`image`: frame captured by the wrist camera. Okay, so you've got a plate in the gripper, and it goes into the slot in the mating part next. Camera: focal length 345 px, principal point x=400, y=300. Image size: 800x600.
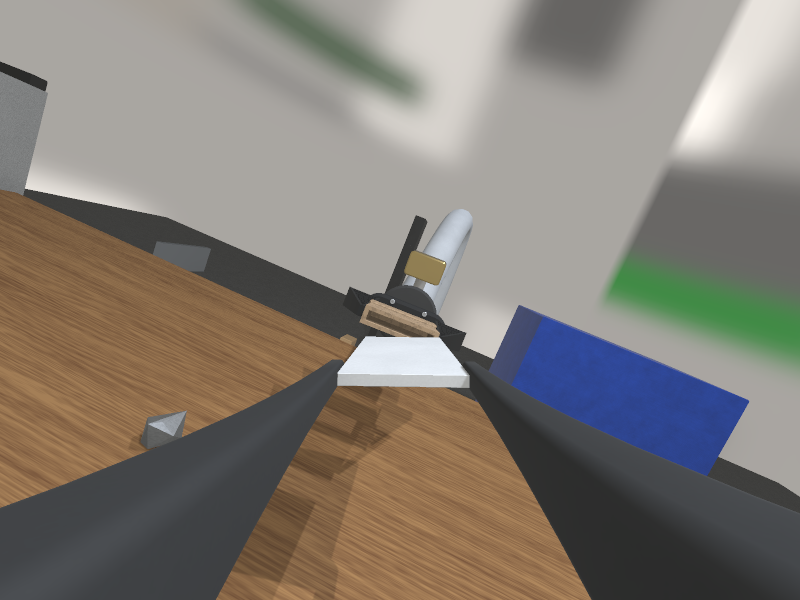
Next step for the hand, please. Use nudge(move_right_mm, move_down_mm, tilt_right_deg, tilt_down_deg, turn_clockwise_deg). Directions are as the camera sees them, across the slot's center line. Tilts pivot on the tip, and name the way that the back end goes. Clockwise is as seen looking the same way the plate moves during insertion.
nudge(-2.0, -5.5, 0, 0, 21)
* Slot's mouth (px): x=399, y=327
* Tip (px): x=402, y=340
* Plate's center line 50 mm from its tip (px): x=402, y=355
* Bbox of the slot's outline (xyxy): [365, 310, 433, 345]
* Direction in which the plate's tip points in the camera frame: [0.01, -0.03, 1.00]
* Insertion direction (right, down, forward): [0.00, -0.03, 1.00]
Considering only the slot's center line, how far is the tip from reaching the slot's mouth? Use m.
Hard to tell when looking along the axis: roughly 0.0090 to 0.0340 m. A side view would settle it.
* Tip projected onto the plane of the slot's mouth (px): x=402, y=335
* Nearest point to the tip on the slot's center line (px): x=399, y=332
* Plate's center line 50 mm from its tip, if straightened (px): x=402, y=355
